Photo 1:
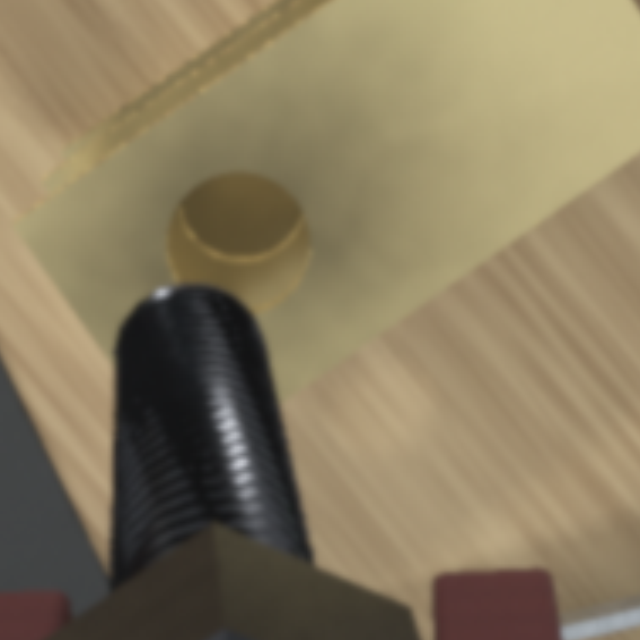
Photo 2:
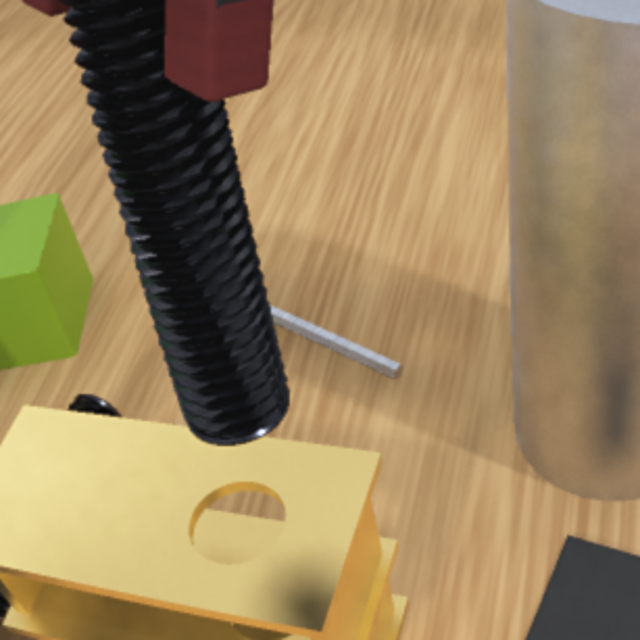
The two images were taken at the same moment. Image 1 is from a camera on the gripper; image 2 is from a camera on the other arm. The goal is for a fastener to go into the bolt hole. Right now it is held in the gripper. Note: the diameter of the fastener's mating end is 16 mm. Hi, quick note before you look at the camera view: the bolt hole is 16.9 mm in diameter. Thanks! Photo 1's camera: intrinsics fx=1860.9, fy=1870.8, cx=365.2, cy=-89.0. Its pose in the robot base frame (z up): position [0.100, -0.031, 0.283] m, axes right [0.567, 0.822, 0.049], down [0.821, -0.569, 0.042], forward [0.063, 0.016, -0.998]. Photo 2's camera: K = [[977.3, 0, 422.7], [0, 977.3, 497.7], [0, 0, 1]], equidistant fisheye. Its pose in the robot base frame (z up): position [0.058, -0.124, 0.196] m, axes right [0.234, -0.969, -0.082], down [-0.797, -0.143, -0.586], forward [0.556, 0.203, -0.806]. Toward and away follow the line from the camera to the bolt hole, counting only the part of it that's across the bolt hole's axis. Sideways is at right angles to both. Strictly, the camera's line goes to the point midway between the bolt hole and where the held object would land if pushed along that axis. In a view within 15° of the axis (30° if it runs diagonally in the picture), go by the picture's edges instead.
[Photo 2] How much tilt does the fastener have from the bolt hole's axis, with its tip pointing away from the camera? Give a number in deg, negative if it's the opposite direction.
-6
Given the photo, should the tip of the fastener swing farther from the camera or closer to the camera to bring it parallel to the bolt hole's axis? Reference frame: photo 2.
farther
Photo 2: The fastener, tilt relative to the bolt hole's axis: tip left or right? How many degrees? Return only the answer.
left, 3 degrees
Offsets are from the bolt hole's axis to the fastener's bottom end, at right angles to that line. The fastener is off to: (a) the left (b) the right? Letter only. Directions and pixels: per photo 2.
b
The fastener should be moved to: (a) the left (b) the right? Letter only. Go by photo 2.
a
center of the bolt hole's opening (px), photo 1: (238, 243)
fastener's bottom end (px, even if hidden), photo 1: (190, 353)
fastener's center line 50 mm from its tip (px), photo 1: (213, 585)
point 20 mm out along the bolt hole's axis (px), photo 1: (234, 285)
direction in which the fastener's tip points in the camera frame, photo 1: [-0.13, -0.12, 0.98]
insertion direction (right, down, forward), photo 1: [-0.05, -0.04, 1.00]
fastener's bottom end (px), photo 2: (238, 410)
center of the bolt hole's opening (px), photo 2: (236, 521)
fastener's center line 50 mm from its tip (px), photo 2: (155, 93)
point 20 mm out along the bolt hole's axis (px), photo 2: (206, 446)
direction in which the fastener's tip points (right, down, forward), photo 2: [0.08, 0.67, 0.74]
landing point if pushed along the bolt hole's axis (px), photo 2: (276, 519)
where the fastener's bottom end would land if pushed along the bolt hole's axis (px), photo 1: (201, 288)
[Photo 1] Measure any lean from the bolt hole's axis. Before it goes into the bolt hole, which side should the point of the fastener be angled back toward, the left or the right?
It should be angled back toward the right.
